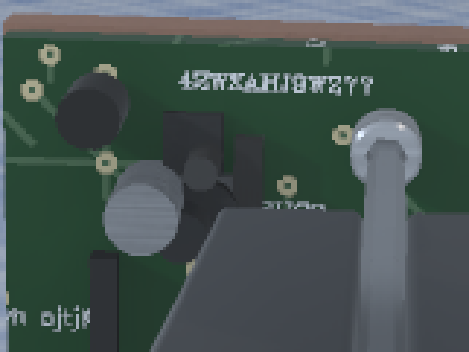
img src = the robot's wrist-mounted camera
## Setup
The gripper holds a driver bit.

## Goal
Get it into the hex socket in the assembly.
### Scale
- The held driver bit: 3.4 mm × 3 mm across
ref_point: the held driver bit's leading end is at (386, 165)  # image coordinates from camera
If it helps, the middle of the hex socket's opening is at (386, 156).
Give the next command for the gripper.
It's lined up and straight, so push it straight in.
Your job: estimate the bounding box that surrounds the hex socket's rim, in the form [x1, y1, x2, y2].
[366, 138, 406, 174]
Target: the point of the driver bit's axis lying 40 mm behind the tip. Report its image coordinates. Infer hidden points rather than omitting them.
(381, 310)
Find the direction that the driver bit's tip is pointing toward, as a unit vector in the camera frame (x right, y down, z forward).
[-0.02, -0.26, 0.97]
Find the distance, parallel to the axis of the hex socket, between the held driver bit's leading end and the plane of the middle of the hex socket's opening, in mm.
Hard to tell from nearly end-on: roughly 0 to 14 mm. A look from the side would help.
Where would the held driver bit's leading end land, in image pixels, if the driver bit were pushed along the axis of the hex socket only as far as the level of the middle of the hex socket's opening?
(386, 155)
